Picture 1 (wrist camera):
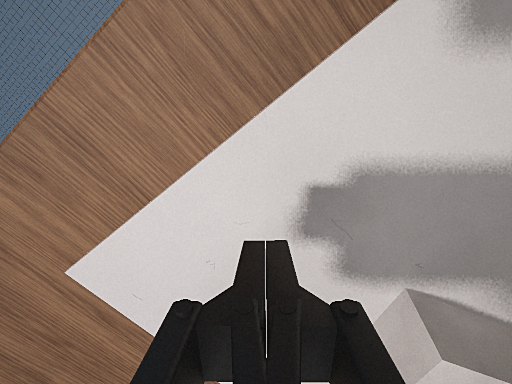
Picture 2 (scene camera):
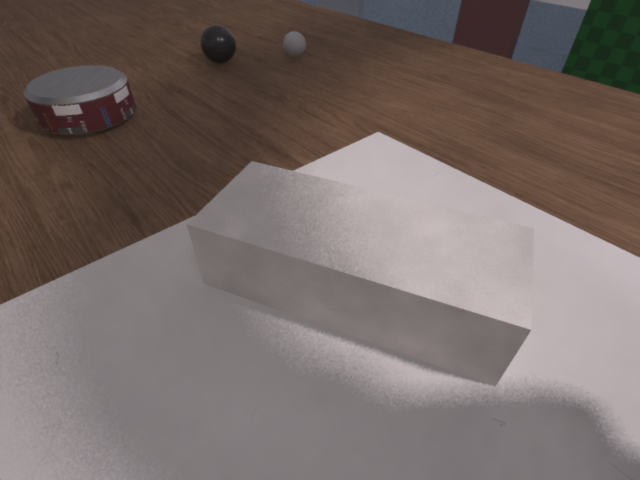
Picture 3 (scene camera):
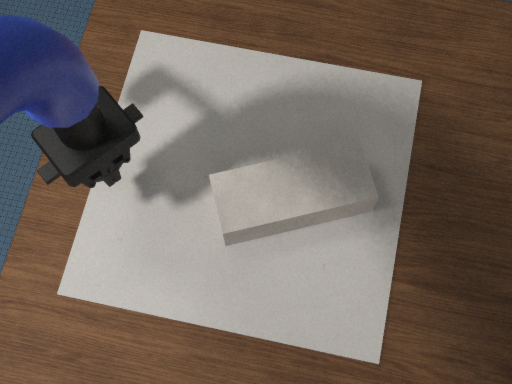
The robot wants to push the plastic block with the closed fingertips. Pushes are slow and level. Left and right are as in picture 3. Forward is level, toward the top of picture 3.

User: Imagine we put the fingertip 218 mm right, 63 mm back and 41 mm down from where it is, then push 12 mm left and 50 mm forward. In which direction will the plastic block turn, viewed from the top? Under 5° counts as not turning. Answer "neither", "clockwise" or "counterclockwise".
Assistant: counterclockwise
